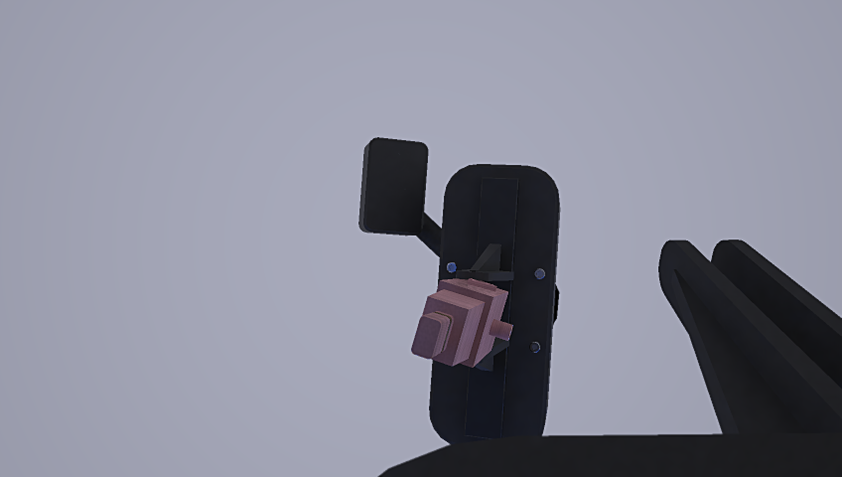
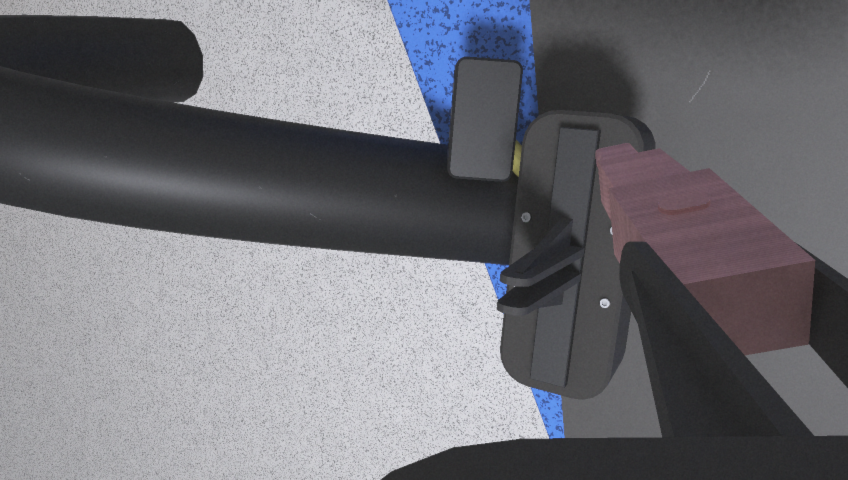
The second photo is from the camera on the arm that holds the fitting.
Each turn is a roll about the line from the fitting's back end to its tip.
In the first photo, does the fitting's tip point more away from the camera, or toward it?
Toward
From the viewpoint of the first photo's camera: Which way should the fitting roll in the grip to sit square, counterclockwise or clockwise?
Counterclockwise
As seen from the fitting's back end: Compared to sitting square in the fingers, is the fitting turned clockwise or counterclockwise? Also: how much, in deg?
Counterclockwise, 13 degrees
